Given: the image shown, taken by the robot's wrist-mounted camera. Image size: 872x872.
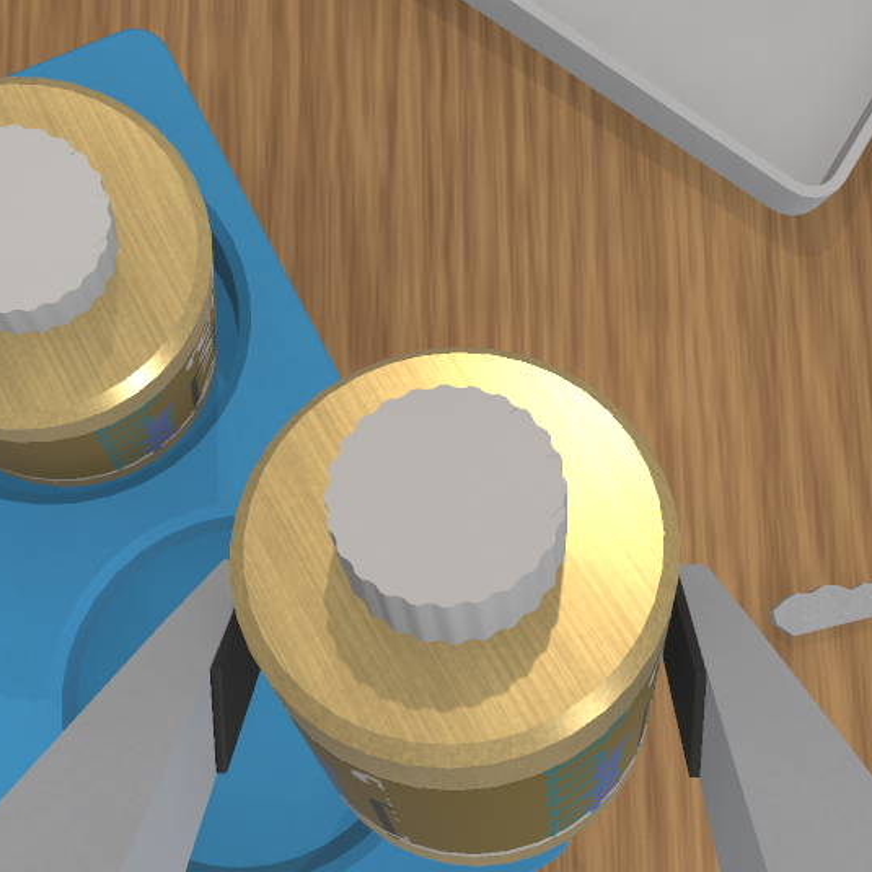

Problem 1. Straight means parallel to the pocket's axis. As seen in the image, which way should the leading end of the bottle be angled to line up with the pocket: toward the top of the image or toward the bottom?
top
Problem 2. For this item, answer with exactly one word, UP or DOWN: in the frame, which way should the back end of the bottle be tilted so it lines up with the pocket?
DOWN
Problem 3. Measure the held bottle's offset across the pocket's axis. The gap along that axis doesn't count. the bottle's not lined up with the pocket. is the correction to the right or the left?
to the left
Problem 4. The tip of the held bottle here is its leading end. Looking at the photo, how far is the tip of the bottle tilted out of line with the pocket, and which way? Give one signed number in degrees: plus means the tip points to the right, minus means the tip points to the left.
12.2°
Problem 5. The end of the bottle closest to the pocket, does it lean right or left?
It leans right.
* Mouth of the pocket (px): (251, 695)
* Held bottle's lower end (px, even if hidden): (480, 693)
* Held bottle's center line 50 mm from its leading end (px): (460, 578)
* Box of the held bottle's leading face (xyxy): [326, 550, 634, 852]
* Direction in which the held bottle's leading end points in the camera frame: [0.03, 0.47, 0.88]
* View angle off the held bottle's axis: 16.4°
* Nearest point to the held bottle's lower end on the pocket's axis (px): (252, 697)
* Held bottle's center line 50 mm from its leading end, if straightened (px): (550, 699)
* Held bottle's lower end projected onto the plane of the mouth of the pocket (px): (460, 692)
